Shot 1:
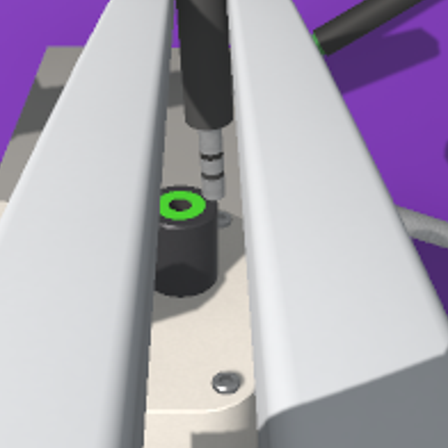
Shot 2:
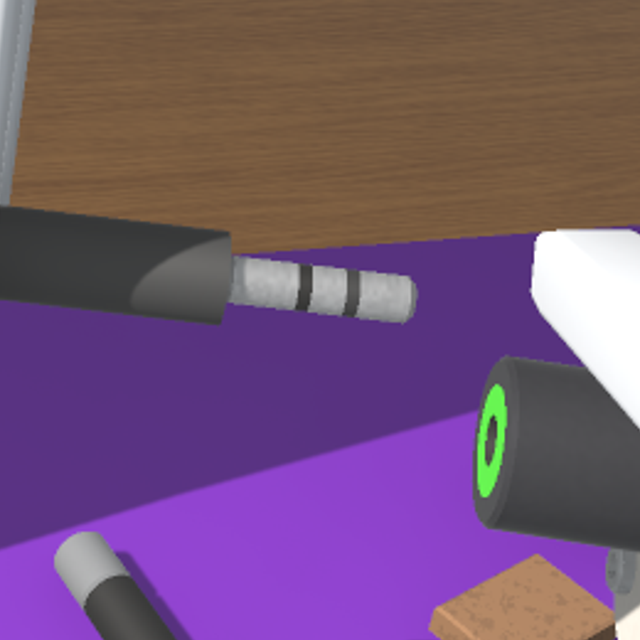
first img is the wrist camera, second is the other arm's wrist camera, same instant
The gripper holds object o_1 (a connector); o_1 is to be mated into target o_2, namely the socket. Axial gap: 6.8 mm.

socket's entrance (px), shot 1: (180, 205)
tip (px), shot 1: (214, 196)
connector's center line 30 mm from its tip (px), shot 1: (202, 17)
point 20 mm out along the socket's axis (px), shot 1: (178, 99)
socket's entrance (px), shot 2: (491, 440)
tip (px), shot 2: (412, 300)
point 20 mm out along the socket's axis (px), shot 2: (217, 398)
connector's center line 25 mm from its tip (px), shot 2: (76, 261)
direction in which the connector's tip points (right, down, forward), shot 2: [0.99, 0.11, -0.05]
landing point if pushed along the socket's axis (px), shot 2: (506, 314)
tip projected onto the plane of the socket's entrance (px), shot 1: (213, 231)
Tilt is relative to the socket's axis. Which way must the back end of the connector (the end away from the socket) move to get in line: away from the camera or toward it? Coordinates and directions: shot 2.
Away from the camera
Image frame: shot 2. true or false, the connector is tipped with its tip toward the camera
false
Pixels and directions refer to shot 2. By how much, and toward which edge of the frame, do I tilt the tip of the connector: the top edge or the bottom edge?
1.8° toward the bottom edge
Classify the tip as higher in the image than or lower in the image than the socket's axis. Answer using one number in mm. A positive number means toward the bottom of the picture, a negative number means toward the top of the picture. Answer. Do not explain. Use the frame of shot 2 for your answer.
-9.3
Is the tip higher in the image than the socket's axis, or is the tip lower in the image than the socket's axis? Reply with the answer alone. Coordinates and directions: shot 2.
higher
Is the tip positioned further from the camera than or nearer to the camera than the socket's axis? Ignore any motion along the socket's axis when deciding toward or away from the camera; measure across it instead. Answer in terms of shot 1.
nearer
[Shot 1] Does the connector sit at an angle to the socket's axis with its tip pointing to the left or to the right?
right
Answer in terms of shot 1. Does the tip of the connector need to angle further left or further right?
Further left
